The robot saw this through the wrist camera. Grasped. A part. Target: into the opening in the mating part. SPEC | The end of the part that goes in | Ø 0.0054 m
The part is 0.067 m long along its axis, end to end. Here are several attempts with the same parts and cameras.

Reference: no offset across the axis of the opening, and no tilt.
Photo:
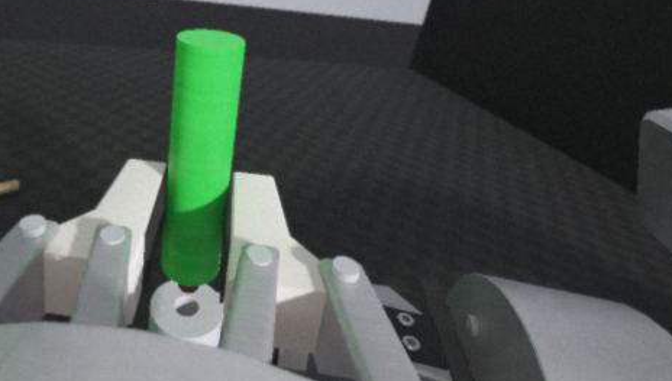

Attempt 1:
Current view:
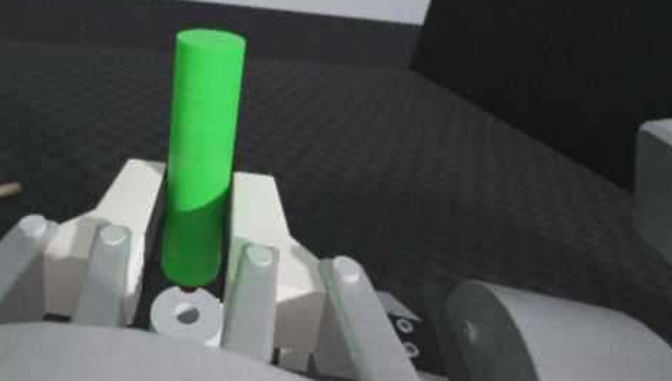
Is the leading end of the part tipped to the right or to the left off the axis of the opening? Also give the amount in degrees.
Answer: 0 deg

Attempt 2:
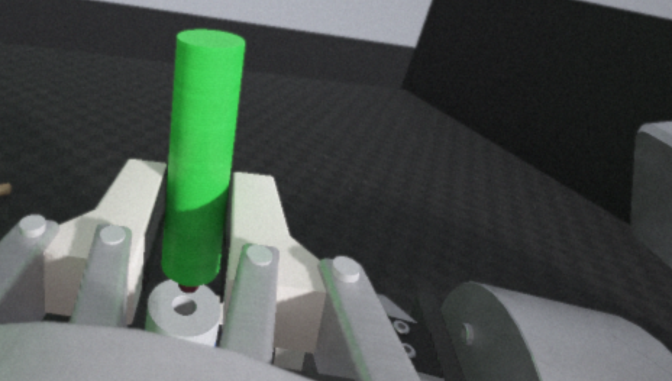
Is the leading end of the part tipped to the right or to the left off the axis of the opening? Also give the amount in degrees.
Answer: right, 2 deg
